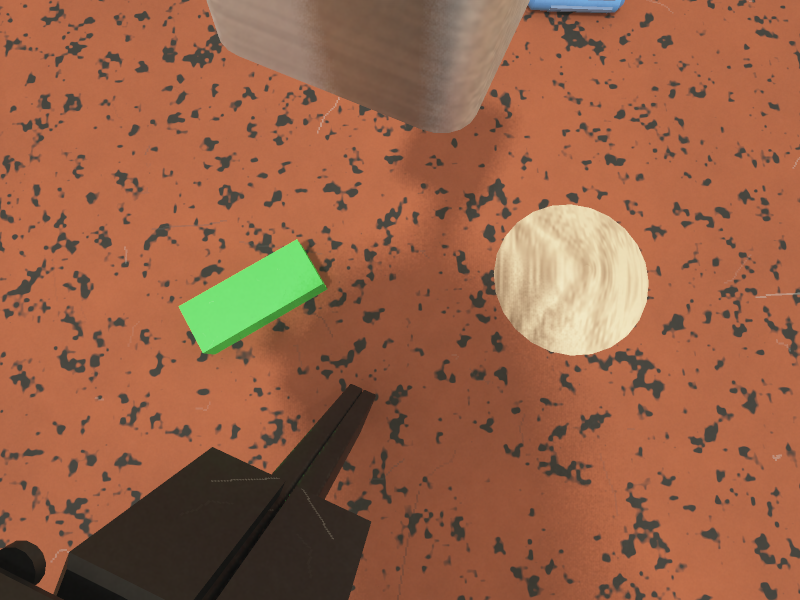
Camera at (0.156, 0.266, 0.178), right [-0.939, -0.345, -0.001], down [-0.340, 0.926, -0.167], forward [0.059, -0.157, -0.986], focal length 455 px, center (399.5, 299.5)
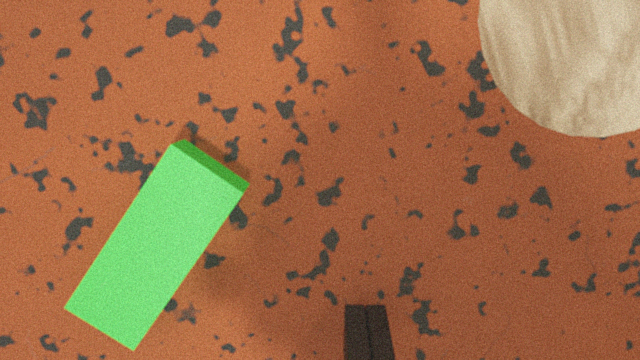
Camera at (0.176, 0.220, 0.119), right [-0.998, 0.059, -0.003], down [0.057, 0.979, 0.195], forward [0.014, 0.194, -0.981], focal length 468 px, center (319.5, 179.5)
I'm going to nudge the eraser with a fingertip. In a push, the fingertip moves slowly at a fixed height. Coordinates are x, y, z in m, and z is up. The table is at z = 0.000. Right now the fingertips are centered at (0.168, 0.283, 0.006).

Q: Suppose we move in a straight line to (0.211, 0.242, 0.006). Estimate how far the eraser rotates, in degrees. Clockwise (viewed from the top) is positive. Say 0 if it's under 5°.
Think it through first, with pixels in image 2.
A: The push goes from (363, 326) to (182, 183).
In image 2, it goes mostly left.
The center of mass is at (159, 244).
The push's line passes above the center of mass.
Pushing left, above the center of mass, turns it counterclockwise.
Answer: -36
